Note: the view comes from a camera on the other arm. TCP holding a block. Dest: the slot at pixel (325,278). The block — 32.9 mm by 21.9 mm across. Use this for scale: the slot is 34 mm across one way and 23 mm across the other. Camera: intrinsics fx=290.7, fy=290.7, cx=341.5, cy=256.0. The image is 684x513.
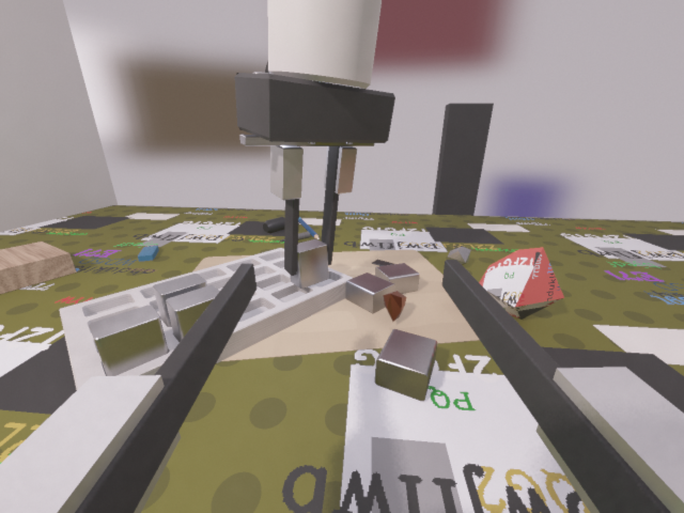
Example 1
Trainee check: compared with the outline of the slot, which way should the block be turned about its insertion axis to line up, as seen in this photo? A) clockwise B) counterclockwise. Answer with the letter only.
B
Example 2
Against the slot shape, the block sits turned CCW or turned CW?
CW
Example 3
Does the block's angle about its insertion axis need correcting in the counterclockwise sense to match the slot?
Yes.
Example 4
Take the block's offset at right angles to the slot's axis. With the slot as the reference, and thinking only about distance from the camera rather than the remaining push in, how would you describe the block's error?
Closer to the camera than the target
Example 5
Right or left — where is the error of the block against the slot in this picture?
Left
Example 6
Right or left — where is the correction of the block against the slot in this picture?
Right
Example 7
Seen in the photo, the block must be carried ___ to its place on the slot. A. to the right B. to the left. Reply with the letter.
A
